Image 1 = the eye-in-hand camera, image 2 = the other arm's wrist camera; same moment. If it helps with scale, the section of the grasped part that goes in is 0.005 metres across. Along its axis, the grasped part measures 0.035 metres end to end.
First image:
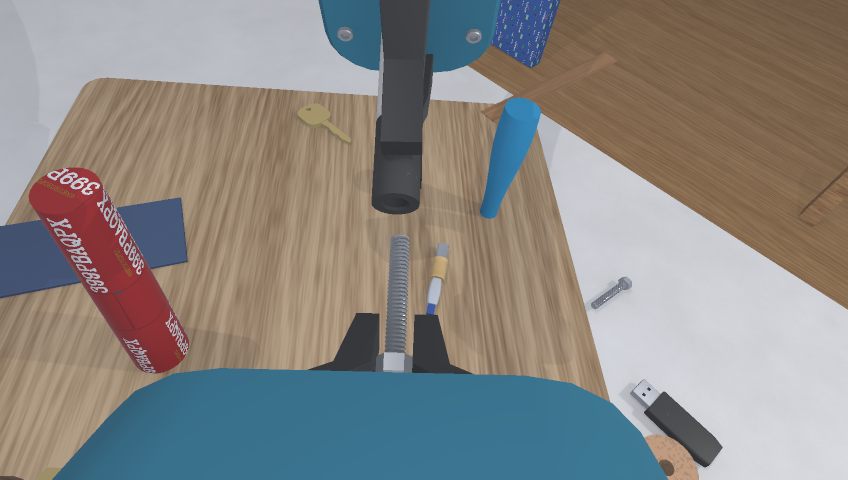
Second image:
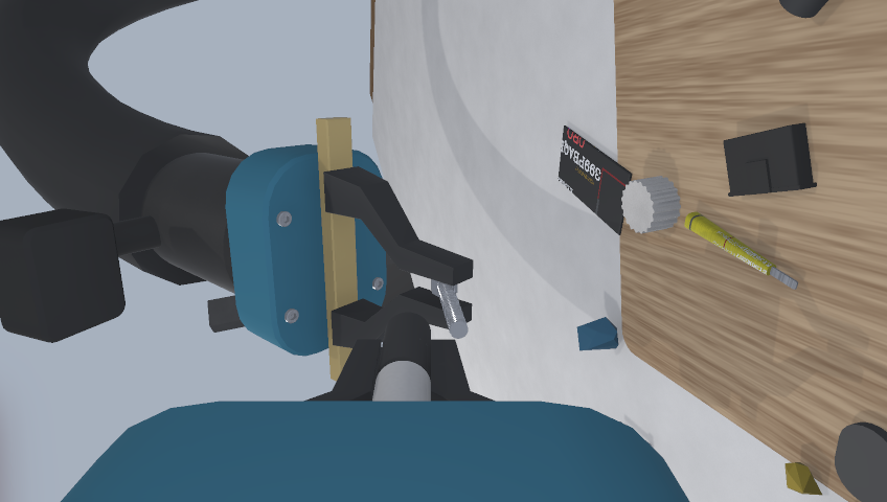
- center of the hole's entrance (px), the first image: (395, 204)
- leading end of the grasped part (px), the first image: (400, 238)
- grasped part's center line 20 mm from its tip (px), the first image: (396, 313)
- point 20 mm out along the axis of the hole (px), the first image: (392, 286)
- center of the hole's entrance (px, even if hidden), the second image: (408, 333)
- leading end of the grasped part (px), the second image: (458, 330)
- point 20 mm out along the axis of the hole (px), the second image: (410, 301)
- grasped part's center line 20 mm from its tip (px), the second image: (449, 299)
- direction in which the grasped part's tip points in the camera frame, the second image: [0.10, 0.29, -0.95]
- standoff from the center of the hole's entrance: 3.4 mm
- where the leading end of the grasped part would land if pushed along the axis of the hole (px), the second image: (459, 336)
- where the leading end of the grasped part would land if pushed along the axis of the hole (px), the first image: (400, 226)

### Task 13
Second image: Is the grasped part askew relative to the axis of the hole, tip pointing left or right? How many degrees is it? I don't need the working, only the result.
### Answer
5° right

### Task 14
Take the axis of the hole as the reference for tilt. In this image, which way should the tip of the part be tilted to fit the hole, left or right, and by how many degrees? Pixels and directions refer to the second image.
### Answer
Left, 5 degrees

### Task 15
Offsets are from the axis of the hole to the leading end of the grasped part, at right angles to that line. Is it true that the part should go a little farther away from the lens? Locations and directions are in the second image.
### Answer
No

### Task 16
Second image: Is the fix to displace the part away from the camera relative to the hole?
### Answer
No

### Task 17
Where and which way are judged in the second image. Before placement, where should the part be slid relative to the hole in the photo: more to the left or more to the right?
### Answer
It should be slid more to the left.

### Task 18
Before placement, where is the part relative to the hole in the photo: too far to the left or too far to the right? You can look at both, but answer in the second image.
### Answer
It's too far to the right.
